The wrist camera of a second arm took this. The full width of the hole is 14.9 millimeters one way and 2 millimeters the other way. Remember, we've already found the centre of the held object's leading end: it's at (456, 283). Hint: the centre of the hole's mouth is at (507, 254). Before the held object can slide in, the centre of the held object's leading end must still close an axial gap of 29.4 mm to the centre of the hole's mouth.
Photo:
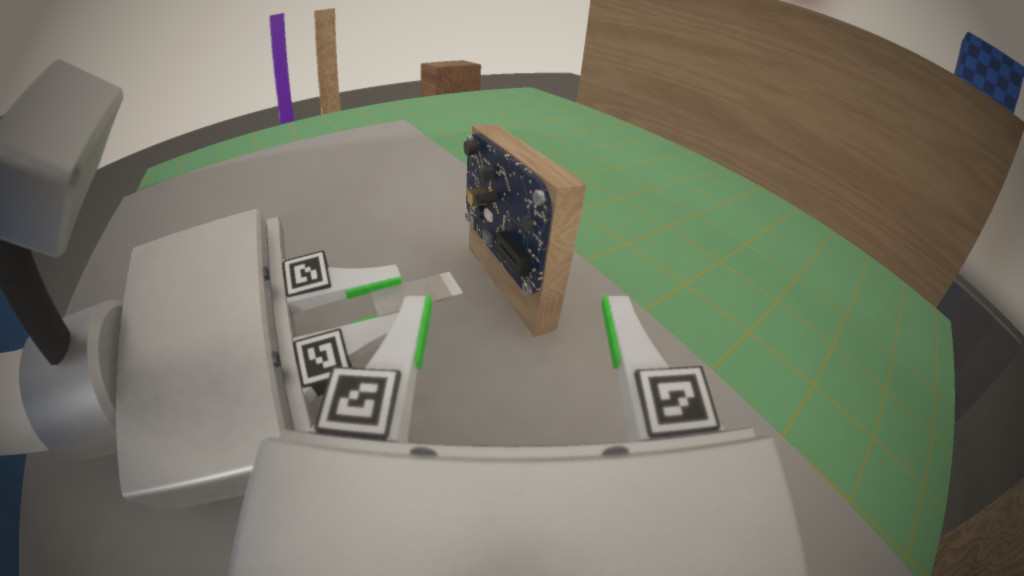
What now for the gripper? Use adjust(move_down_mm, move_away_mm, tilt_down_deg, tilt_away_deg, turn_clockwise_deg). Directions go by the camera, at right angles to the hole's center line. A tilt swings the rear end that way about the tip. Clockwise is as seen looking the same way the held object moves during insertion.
adjust(-6.2, 14.0, 0, 0, 2)

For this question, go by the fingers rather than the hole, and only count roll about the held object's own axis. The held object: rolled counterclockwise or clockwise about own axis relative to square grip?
Counterclockwise
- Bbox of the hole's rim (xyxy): [500, 243, 516, 265]
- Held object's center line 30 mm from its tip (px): (377, 303)
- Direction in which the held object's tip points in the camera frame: [0.89, -0.24, 0.40]
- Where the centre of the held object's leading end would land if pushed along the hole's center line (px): (525, 265)
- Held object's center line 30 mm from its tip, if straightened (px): (377, 303)
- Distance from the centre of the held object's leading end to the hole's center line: 15.3 mm
